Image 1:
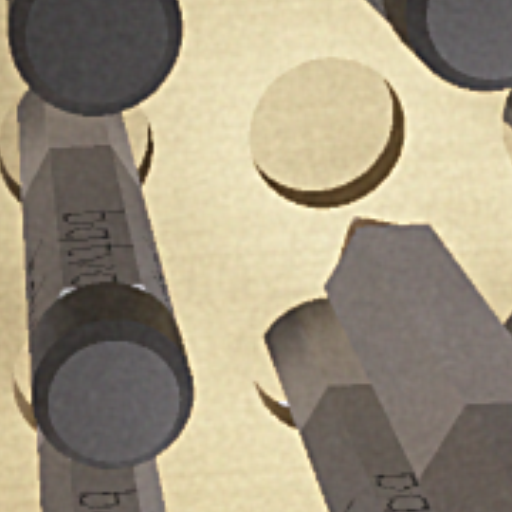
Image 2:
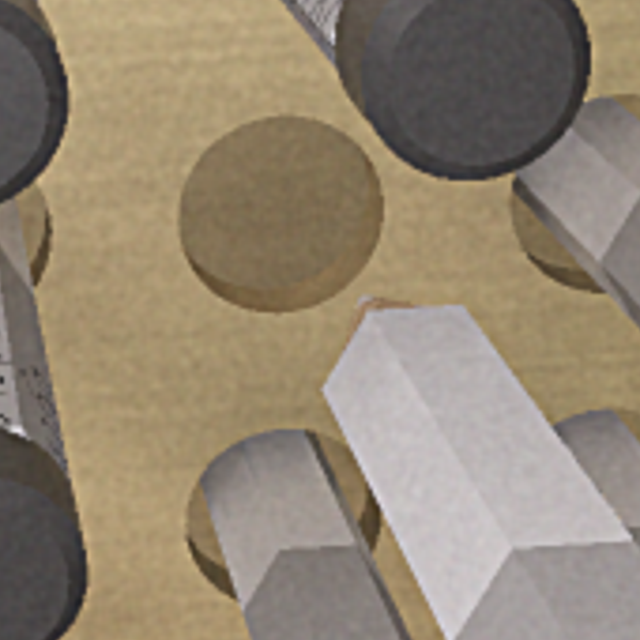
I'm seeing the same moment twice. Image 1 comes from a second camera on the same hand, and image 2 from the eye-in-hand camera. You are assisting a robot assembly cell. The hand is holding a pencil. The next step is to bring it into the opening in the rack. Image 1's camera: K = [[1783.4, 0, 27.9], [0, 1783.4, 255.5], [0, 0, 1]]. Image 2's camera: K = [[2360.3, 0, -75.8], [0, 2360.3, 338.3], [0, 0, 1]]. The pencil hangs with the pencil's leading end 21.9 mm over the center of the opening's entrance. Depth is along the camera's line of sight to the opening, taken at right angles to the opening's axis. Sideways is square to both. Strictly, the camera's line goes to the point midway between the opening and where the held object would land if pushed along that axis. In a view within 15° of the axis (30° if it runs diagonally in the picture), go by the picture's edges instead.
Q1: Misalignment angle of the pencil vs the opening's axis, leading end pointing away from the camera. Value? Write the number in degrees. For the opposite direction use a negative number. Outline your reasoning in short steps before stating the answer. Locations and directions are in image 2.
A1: If it were straight, the pencil would be seen about 22° from end-on
It's seen about 22° from end-on
Its rear end leans 22 - 22 = 0°
So: 0
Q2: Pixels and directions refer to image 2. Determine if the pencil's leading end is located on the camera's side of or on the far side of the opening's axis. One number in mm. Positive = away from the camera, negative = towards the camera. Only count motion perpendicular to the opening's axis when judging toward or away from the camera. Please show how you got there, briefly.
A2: Image 2: leading end at (365, 303), opening at (280, 215)
Image 1: leading end at (356, 222), opening at (327, 134)
Let g be the gap along the axis, d the offset away from image 2's camera, and s the offset to the right in image 2
s ≈ 1.8 mm
In image 2 it looks 7.0 mm out along the axis: 0.33 g + 0.94 d - 0.02 s = 7.0
In image 1 it looks 7.1 mm out along the axis: 0.32 g - 0.95 d - 0.05 s = 7.1
Solving: g = 21.9 mm, d = -0.2 mm
So: -0.2
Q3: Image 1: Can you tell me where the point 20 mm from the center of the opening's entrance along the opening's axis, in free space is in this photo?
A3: (371, 202)
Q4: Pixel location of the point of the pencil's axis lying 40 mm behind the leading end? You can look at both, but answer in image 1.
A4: (490, 442)
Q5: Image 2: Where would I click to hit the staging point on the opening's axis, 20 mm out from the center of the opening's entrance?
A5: (334, 310)
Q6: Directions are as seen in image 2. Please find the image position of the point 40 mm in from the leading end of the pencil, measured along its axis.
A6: (544, 597)
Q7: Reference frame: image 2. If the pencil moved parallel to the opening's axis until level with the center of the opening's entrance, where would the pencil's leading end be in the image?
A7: (303, 200)
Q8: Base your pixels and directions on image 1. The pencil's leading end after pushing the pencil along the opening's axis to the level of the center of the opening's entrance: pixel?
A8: (310, 145)
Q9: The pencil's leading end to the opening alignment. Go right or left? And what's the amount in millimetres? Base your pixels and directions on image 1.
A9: Right, 1.5 mm
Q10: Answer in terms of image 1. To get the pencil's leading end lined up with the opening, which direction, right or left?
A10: Right
